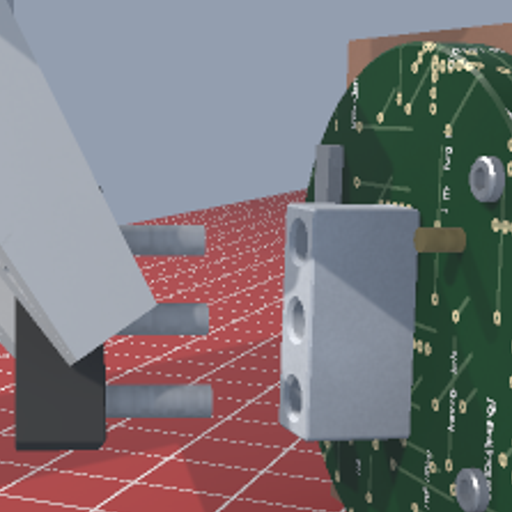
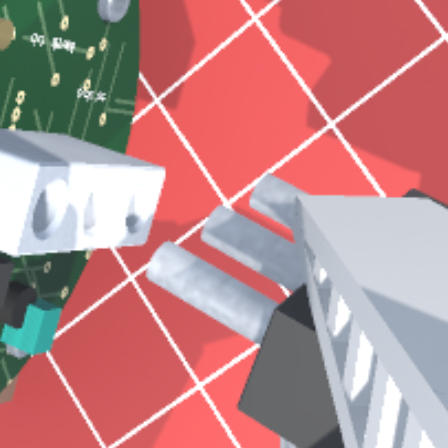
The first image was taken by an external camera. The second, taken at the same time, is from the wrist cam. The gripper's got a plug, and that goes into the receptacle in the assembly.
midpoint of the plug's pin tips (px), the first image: (206, 319)
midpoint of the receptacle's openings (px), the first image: (295, 320)
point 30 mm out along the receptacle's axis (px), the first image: (103, 323)
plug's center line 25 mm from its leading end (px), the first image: (37, 319)
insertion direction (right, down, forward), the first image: [0.98, 0.00, 0.18]
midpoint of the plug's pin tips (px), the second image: (212, 222)
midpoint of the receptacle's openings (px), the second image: (98, 208)
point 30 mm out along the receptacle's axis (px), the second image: (326, 290)
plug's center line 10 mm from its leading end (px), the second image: (286, 264)
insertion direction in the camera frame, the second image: [-0.84, -0.30, 0.46]
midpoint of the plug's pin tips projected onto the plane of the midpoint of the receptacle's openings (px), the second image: (102, 184)
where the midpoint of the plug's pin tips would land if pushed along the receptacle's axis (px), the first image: (303, 318)
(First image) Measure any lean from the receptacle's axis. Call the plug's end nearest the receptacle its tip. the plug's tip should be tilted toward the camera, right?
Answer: no
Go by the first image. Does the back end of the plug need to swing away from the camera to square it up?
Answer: No
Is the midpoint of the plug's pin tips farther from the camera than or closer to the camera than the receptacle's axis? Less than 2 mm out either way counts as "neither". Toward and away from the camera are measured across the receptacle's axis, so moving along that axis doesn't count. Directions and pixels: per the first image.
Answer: closer
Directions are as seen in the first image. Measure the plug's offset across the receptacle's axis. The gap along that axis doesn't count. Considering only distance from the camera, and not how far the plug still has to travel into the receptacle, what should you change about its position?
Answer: Move it farther from the camera
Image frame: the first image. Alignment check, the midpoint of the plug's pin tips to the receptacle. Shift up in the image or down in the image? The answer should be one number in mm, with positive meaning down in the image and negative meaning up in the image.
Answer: 0
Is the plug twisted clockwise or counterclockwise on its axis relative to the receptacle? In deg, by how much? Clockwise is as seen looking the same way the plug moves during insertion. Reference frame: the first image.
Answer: counterclockwise, 21 deg
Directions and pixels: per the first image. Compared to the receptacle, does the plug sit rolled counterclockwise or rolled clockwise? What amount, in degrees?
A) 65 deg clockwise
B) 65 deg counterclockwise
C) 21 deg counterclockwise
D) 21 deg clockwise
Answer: C
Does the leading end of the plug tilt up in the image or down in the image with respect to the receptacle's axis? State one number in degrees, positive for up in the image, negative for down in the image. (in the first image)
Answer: -1
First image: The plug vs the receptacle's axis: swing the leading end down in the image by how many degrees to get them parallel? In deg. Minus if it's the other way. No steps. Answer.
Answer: -1
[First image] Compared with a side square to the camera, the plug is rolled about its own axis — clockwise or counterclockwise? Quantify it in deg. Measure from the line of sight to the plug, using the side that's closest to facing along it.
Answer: counterclockwise, 11 deg
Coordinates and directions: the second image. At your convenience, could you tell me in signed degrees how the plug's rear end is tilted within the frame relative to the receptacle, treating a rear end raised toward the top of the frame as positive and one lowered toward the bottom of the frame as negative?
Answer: -9°
